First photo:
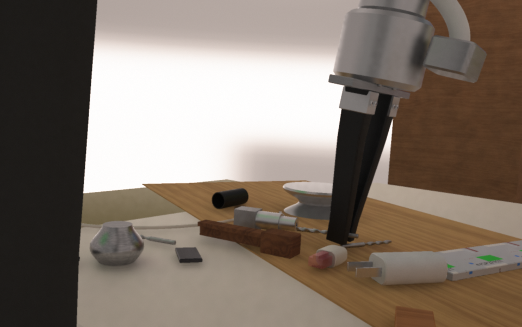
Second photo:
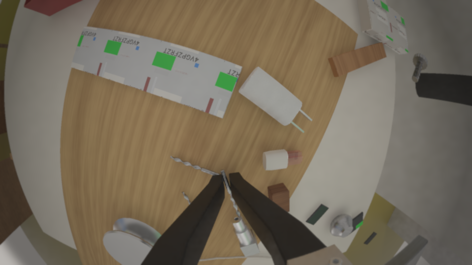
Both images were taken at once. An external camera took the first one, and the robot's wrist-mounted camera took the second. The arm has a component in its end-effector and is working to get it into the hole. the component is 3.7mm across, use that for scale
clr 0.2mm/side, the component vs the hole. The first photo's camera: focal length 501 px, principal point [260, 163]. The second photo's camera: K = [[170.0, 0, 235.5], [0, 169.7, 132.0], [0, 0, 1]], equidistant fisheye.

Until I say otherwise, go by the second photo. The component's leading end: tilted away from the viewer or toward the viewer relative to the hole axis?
away
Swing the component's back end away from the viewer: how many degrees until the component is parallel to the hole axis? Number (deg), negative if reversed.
+1.6
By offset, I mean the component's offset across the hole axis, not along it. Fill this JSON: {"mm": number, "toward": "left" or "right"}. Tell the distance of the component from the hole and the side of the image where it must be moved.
{"mm": 3.5, "toward": "left"}
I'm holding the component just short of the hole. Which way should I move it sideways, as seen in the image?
Left.
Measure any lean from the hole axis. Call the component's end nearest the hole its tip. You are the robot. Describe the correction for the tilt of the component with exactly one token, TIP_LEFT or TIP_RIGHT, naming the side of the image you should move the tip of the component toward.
TIP_RIGHT
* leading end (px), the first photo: [296, 228]
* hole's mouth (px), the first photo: [296, 224]
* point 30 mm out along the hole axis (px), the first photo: [330, 229]
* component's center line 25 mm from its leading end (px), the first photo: [324, 232]
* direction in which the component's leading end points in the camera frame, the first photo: [-0.92, -0.07, 0.39]
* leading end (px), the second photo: [238, 215]
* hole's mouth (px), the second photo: [236, 218]
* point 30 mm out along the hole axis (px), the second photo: [226, 195]
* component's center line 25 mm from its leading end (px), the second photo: [231, 196]
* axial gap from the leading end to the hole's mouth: 1.1 mm
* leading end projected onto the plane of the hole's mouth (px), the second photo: [239, 216]
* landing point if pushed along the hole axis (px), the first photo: [295, 228]
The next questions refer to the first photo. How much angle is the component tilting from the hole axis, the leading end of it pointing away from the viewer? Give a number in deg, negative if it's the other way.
+2.6
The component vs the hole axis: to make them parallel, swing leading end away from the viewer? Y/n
no
